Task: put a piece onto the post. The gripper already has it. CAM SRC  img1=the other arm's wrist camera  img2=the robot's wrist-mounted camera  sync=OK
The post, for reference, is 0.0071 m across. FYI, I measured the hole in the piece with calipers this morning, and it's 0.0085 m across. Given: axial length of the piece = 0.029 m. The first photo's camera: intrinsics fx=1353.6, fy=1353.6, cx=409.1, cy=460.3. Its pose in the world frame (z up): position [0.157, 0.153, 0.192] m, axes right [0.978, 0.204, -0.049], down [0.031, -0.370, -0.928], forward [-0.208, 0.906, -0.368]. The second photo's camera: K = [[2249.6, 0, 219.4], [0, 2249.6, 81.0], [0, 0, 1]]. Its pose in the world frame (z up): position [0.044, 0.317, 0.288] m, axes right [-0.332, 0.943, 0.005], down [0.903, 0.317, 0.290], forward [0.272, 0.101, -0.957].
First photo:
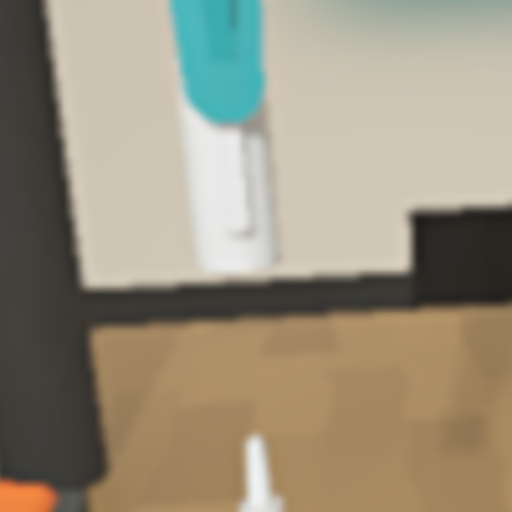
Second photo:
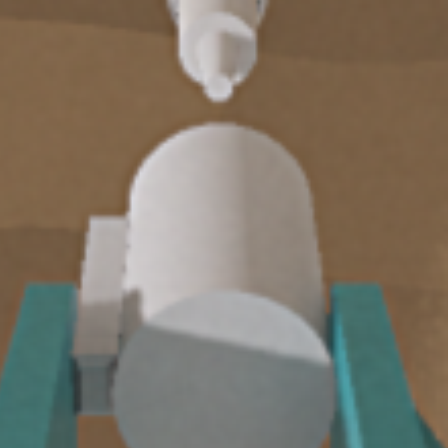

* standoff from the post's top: 27.2 mm
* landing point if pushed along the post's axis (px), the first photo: (256, 440)
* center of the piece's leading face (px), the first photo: (238, 263)
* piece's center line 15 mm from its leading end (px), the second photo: (222, 295)
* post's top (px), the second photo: (218, 87)
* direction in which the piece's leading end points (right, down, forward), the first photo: [0.05, 0.93, 0.37]
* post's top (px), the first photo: (255, 440)
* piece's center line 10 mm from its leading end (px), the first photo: (232, 194)
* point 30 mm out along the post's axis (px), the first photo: (236, 244)
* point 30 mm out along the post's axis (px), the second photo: (220, 222)
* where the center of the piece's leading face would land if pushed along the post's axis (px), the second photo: (218, 89)
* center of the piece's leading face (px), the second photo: (220, 209)
